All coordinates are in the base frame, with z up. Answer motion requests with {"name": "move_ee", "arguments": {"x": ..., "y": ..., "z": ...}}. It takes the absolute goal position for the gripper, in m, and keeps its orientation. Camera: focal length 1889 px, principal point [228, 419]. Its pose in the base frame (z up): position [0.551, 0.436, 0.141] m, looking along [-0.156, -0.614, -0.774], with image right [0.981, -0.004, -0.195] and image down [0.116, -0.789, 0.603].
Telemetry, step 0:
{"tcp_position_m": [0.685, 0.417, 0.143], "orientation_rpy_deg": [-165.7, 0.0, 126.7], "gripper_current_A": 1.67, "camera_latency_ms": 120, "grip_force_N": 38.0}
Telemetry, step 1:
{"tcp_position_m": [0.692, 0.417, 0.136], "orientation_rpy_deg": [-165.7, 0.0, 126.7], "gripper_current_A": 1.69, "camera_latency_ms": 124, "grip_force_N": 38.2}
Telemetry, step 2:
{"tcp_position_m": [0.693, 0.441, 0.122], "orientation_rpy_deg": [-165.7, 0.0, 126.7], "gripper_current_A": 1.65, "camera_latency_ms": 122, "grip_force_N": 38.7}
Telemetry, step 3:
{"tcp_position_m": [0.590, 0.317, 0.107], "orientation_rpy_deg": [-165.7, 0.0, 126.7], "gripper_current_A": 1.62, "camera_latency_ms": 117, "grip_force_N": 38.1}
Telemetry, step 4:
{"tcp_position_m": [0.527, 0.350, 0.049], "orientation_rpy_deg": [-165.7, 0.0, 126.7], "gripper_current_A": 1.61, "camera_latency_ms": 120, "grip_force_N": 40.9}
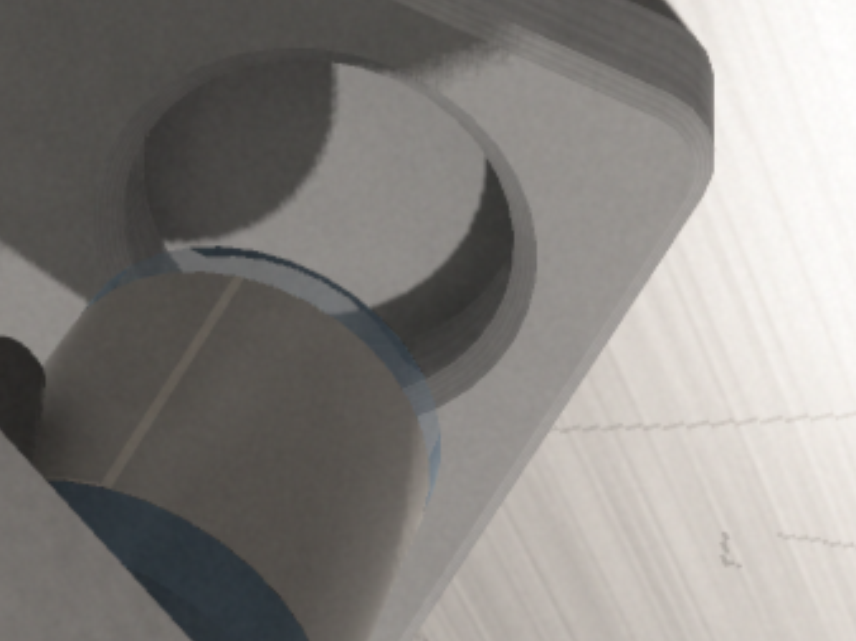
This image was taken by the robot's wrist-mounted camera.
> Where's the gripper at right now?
[0.527, 0.350, 0.049]
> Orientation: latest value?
[-165.7, 0.0, 126.7]
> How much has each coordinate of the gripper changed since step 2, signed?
[-0.166, -0.091, -0.073]
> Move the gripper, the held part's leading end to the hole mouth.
{"name": "move_ee", "arguments": {"x": 0.528, "y": 0.353, "z": 0.033}}
